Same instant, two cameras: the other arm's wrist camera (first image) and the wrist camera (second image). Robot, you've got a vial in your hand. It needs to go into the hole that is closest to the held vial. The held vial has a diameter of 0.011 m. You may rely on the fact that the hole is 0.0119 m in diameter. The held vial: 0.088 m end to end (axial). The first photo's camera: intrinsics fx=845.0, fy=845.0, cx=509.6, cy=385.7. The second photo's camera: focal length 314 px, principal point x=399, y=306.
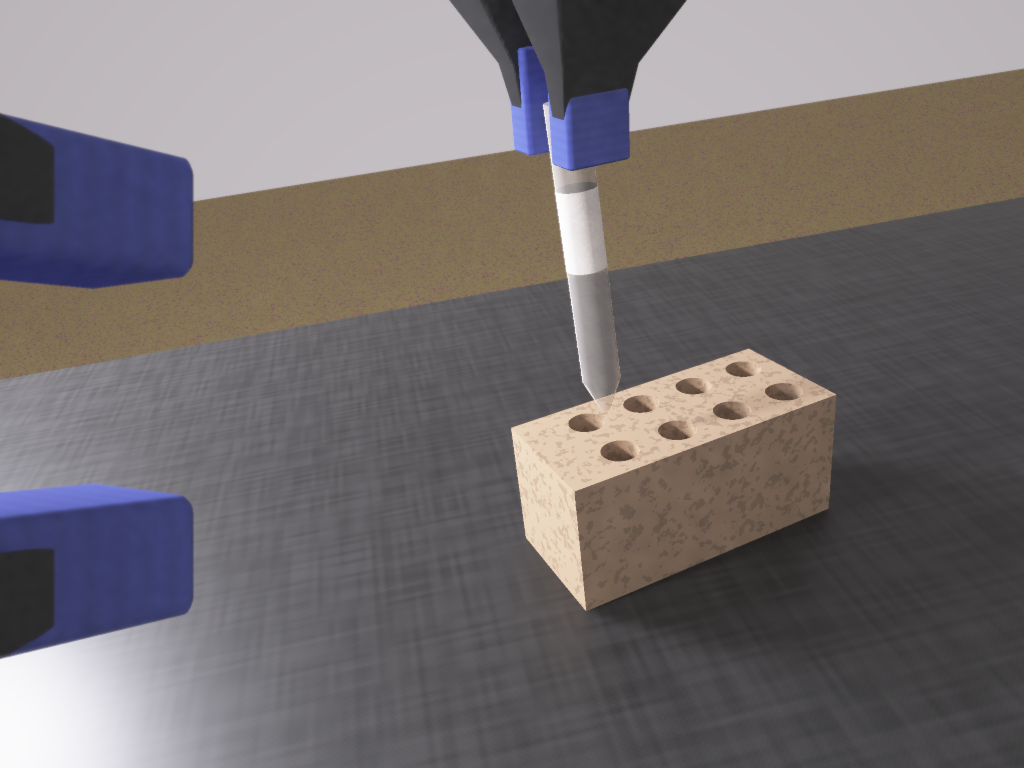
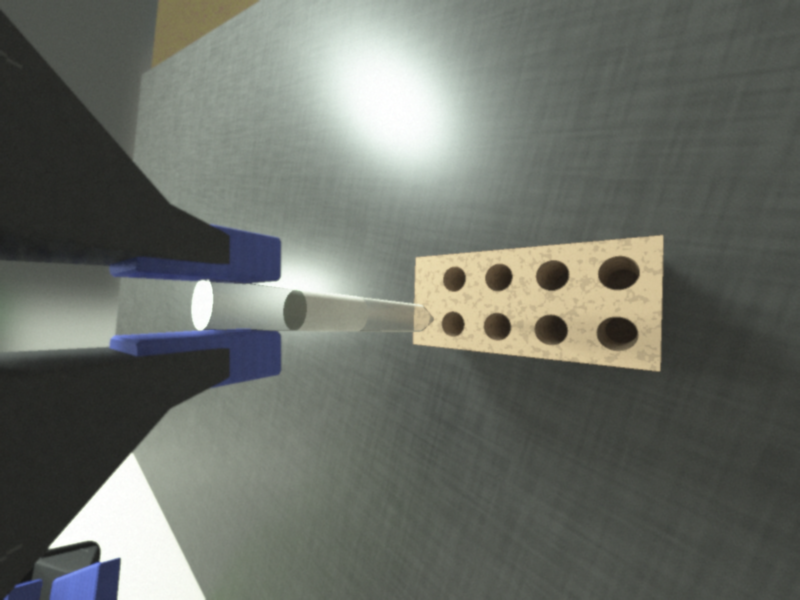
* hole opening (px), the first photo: x=619, y=450
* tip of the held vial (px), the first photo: x=605, y=408
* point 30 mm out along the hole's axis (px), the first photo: x=613, y=361
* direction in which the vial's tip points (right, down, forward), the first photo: [0.16, 0.89, 0.43]
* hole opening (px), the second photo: x=452, y=324
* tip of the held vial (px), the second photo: x=431, y=319
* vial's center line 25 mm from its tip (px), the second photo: x=393, y=316
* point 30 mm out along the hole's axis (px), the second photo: x=416, y=325
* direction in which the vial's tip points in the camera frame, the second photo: [0.63, 0.07, 0.77]
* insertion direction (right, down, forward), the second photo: [0.60, 0.03, 0.80]
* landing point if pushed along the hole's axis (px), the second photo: x=447, y=319
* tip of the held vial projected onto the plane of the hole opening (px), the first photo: x=608, y=450
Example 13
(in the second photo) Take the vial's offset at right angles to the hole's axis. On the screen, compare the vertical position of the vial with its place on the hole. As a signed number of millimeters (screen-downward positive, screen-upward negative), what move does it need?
+2.4 mm
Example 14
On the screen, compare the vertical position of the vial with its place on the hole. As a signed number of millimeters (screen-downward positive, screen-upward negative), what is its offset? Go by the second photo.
-2.4 mm
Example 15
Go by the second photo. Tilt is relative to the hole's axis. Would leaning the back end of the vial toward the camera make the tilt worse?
No
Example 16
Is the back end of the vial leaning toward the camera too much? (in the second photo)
No
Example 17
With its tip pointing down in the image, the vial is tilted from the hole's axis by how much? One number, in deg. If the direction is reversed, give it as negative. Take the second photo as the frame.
3
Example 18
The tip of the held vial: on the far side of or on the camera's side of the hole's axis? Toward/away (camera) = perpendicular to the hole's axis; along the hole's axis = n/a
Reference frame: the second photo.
far side
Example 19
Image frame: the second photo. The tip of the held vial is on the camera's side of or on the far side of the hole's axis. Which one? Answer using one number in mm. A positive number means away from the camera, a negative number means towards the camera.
2.5
